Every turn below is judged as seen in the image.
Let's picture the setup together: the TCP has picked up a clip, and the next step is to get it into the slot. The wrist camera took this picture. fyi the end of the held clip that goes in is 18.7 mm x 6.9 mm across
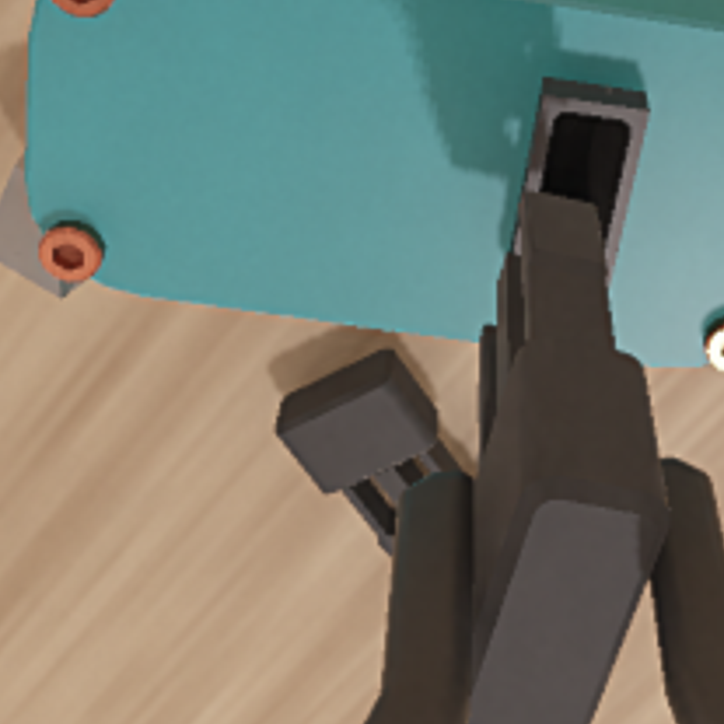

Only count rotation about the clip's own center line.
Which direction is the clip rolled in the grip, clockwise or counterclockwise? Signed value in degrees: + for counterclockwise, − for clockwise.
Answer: -18
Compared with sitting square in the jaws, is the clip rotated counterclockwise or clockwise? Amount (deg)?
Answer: Clockwise, 18°
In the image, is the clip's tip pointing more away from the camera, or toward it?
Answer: Away
